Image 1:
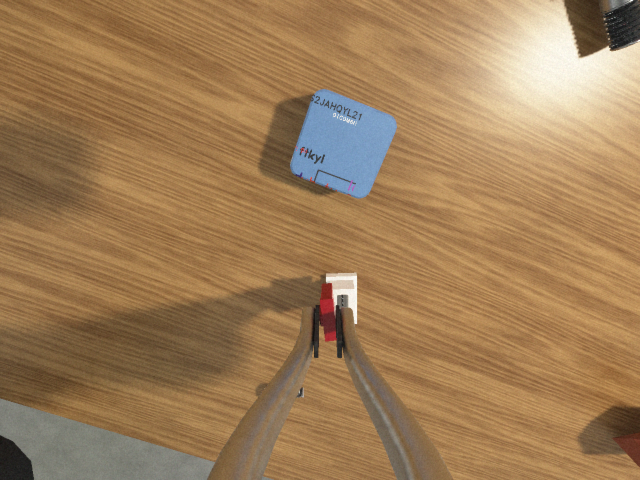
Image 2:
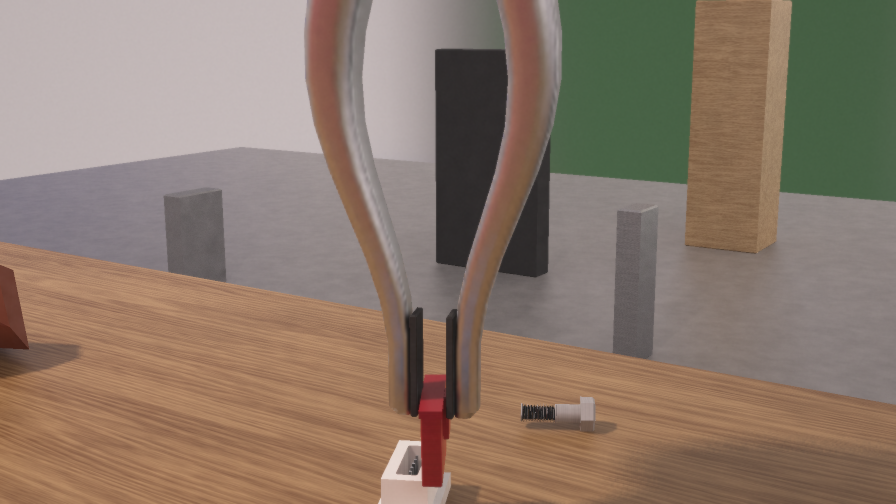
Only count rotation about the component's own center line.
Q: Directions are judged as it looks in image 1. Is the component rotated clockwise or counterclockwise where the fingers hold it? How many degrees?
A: 7.4° counterclockwise

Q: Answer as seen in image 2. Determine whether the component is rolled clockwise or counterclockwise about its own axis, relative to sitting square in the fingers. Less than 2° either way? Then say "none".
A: Counterclockwise

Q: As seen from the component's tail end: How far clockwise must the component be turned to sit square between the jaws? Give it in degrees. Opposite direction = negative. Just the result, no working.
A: +7.4

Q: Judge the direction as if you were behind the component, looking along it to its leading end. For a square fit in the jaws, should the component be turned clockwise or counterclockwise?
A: Clockwise

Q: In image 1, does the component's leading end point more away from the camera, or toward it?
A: Away
